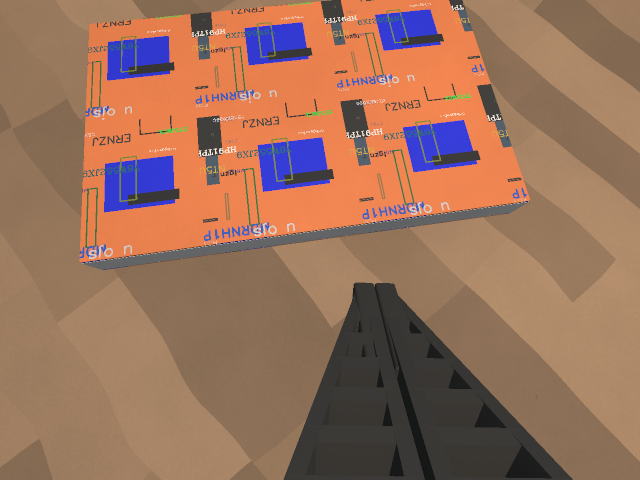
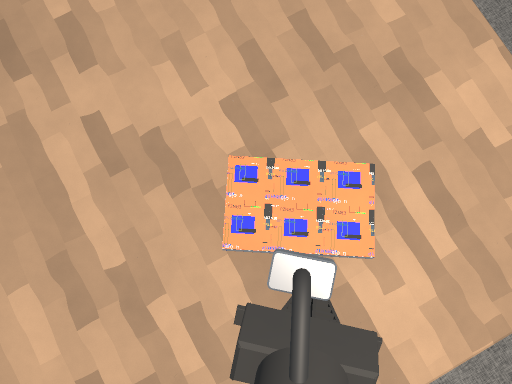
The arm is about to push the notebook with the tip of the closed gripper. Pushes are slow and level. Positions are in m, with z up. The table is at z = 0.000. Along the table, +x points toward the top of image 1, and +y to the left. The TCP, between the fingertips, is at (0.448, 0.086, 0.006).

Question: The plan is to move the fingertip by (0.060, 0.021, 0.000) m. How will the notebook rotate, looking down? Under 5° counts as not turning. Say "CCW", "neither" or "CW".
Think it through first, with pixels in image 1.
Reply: The push goes from (371, 305) to (309, 143).
In image 1, it goes mostly up.
The center of mass is at (295, 117).
The push's line passes through the center of mass.
Pushing up, through the center of mass, slides it with almost no turn.
Answer: neither

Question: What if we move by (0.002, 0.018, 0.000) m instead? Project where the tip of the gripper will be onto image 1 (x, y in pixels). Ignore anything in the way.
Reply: (315, 298)

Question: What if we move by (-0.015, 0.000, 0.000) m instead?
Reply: (373, 353)
